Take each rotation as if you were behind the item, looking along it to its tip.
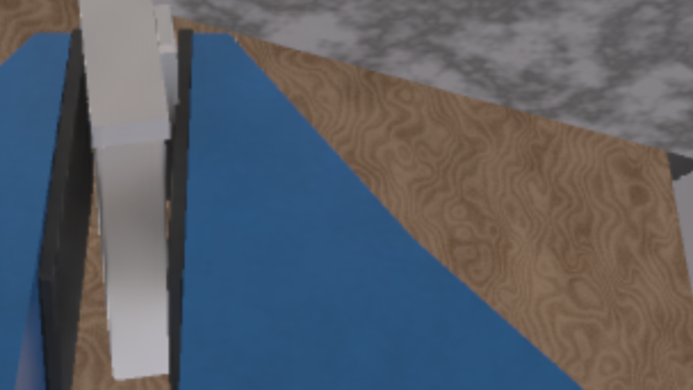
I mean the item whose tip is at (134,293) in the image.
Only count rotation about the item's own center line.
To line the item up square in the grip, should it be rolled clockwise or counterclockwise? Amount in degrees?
clockwise, 8 deg

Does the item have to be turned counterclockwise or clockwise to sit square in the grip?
clockwise
